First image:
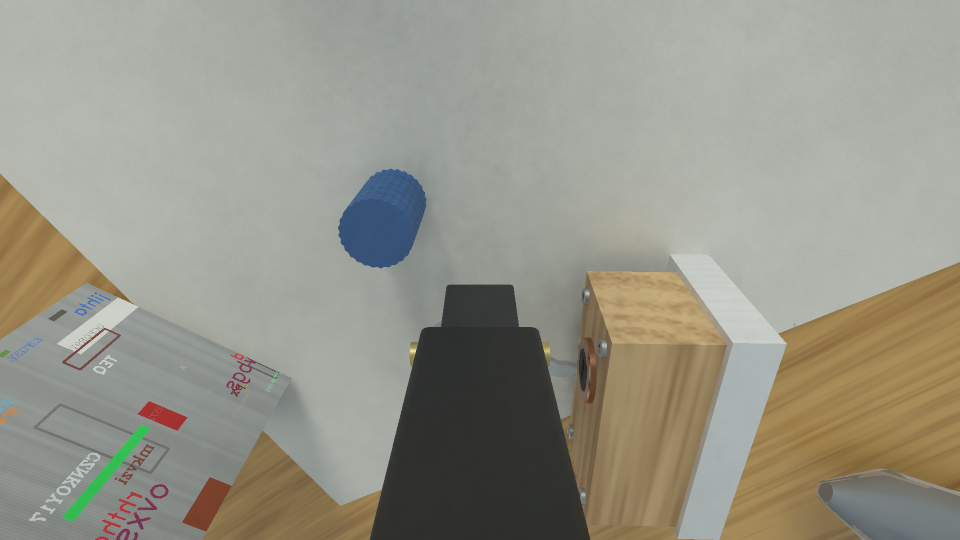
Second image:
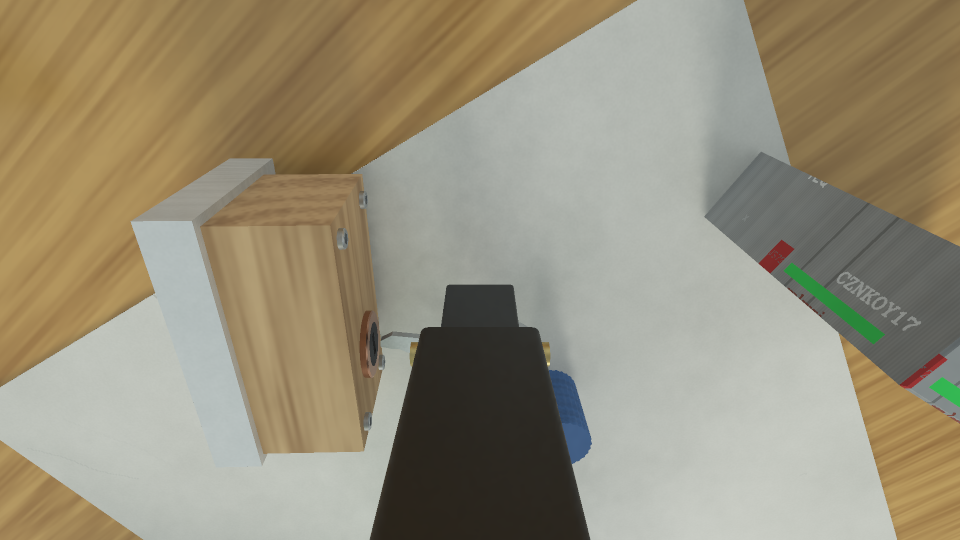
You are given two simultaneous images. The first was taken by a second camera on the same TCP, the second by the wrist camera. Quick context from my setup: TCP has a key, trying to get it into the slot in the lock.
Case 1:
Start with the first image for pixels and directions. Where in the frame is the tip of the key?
(576, 367)

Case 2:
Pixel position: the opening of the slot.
(582, 369)

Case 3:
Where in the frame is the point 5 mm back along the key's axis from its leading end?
(559, 365)

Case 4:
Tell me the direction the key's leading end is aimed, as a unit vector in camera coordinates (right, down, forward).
[0.99, 0.13, 0.04]

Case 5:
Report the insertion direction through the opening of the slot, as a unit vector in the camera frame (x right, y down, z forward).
[1.00, 0.01, -0.02]

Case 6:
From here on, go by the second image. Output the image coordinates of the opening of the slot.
(373, 343)

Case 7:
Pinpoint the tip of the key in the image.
(380, 341)

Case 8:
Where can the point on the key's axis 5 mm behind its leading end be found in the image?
(398, 343)

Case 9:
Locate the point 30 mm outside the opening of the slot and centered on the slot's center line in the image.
(481, 342)

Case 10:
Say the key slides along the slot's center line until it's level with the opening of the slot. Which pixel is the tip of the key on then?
(374, 341)

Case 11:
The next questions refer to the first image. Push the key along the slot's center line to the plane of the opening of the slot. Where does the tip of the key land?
(582, 368)

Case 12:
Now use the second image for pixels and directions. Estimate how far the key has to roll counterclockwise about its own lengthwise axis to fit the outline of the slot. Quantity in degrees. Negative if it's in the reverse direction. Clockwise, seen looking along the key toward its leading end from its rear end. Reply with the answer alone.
0

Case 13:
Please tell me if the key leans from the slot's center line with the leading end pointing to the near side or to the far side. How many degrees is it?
Near side, 4°

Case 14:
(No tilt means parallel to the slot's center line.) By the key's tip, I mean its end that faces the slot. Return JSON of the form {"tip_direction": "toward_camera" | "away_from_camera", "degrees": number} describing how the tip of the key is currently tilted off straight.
{"tip_direction": "toward_camera", "degrees": 4}

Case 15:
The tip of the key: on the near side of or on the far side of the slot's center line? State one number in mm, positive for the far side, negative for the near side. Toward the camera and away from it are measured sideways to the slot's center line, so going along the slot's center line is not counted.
0.7

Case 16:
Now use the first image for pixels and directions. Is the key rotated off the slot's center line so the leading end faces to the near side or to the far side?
Far side

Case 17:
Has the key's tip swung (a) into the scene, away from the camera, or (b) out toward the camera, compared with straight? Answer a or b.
a
